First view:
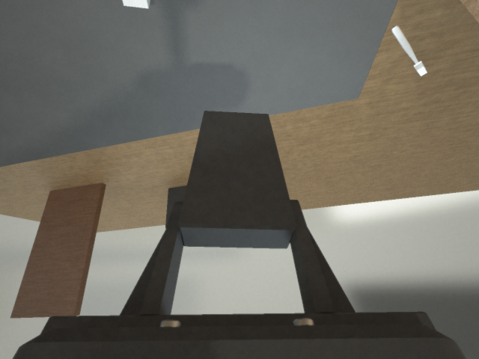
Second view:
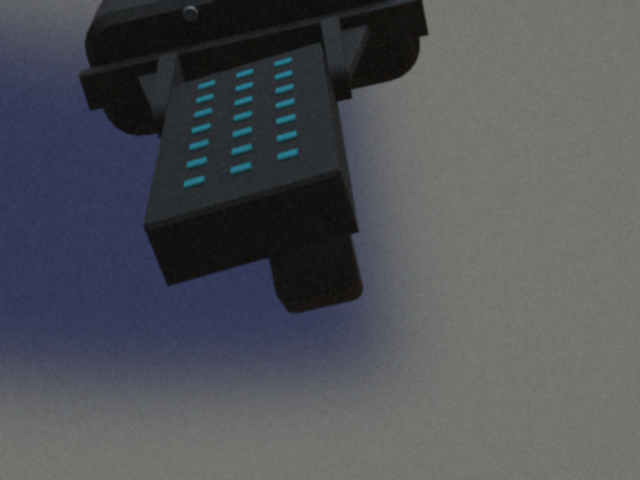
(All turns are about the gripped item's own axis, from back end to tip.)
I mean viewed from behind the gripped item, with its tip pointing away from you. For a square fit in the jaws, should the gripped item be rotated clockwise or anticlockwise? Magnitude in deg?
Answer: 4.0 deg anticlockwise
